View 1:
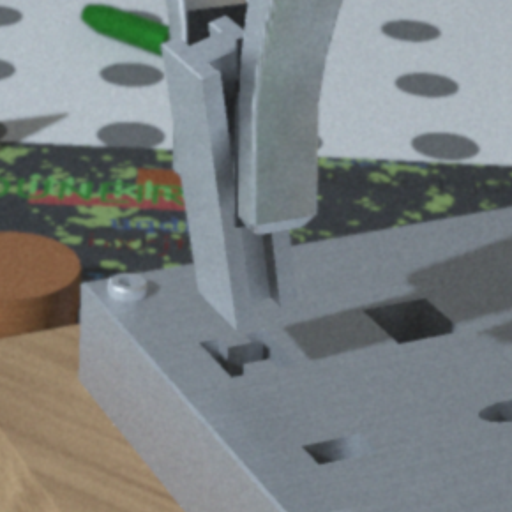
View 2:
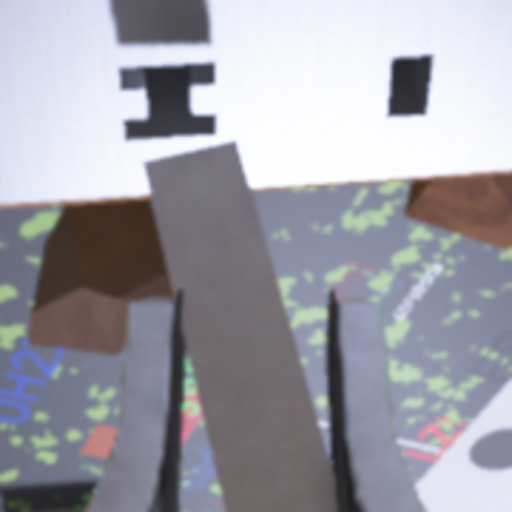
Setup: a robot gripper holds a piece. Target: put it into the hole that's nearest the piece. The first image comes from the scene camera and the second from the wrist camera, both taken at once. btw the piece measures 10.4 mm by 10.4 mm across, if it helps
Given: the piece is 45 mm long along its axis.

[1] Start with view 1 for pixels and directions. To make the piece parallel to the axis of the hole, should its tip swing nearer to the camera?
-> Yes
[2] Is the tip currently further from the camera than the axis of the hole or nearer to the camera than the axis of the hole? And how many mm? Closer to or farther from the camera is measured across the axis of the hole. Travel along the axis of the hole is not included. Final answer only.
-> Nearer, 3 mm
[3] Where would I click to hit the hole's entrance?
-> (248, 353)
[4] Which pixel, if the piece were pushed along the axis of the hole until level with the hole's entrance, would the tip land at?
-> (243, 361)
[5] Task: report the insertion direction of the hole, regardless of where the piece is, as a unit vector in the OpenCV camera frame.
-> [-0.04, 0.91, 0.40]
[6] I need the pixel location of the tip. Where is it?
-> (247, 297)
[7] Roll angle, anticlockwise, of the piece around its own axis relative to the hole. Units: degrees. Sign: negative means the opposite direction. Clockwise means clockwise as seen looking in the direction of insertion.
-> +6
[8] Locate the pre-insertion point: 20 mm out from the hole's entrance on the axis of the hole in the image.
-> (255, 232)
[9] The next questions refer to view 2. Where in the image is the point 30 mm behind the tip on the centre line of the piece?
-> (258, 421)
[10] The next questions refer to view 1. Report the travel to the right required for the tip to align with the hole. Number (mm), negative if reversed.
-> +1
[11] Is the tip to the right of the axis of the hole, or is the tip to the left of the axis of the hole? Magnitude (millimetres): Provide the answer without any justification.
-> Left, 1 mm
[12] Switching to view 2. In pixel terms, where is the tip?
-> (193, 174)
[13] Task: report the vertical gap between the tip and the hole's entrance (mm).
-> 11 mm
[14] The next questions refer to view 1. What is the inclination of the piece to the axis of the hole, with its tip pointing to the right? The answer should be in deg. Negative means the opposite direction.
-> +8
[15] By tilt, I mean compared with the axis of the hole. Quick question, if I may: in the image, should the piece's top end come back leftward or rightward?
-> It should come back 8° rightward.
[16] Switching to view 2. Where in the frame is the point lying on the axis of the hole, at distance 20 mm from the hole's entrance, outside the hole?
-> (179, 222)
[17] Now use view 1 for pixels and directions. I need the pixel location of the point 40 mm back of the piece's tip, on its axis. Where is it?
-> (218, 77)
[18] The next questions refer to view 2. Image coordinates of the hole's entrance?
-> (169, 102)
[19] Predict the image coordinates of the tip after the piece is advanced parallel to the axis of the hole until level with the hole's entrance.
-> (187, 113)
